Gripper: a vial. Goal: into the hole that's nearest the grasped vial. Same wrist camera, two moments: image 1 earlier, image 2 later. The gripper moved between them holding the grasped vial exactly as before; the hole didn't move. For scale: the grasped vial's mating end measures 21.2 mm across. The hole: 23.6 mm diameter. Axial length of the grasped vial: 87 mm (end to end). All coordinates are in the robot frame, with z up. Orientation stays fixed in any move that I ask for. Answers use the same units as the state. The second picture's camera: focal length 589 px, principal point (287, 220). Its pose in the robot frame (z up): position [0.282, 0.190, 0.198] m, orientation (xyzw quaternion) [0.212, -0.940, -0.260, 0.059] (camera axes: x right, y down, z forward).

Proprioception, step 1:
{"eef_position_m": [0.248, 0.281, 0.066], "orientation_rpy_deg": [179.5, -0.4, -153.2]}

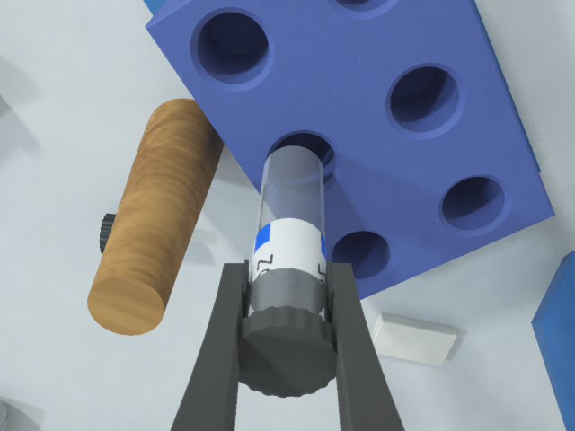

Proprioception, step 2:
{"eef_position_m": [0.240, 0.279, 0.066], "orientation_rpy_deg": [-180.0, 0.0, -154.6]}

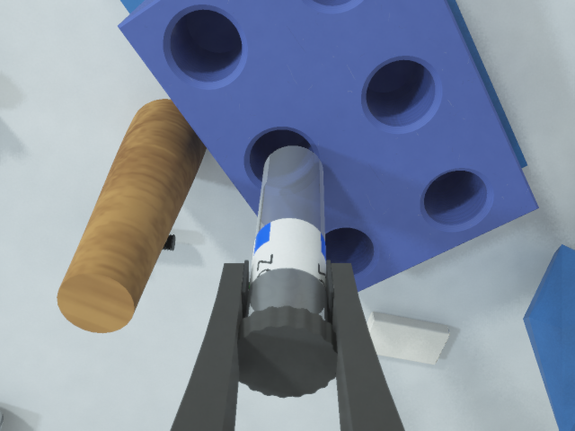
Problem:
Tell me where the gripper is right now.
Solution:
[0.240, 0.279, 0.066]
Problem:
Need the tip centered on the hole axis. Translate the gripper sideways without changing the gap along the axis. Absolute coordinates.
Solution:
[0.244, 0.279, 0.066]
